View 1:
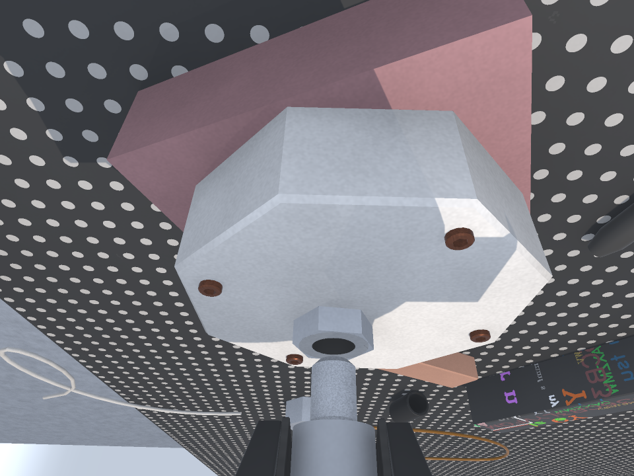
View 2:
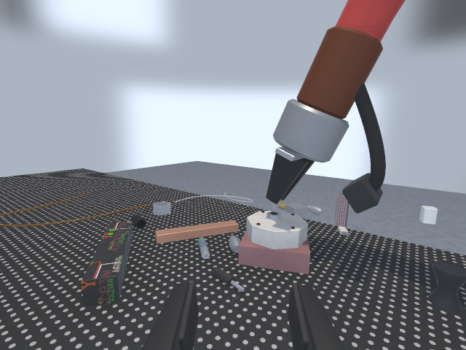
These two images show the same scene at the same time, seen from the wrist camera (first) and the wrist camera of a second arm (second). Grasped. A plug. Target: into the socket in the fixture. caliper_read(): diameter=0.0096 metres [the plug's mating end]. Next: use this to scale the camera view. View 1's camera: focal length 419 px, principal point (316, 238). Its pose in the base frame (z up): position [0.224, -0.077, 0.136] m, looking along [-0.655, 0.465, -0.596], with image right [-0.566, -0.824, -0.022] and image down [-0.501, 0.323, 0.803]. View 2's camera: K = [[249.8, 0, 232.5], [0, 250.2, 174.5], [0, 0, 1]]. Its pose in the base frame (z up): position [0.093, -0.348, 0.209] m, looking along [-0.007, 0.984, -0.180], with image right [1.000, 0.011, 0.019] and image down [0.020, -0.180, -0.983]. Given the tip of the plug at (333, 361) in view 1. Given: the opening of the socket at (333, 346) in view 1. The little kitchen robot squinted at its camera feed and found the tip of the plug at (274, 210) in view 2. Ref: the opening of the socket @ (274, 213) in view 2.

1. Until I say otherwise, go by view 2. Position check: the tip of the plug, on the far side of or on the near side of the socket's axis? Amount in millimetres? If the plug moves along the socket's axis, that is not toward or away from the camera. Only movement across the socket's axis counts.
0 mm
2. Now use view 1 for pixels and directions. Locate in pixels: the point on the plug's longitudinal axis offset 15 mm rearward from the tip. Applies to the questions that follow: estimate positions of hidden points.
(333, 434)
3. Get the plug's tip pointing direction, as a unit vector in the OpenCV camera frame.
[0.02, -0.80, 0.60]
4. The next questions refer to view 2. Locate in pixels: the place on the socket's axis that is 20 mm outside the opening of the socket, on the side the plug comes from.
(274, 199)
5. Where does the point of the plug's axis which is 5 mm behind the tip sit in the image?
(274, 207)
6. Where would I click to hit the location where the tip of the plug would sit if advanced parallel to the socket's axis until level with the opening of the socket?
(273, 213)
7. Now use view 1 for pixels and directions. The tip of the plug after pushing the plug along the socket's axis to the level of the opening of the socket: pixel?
(333, 346)
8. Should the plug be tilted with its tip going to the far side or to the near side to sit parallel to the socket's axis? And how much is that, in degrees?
0°
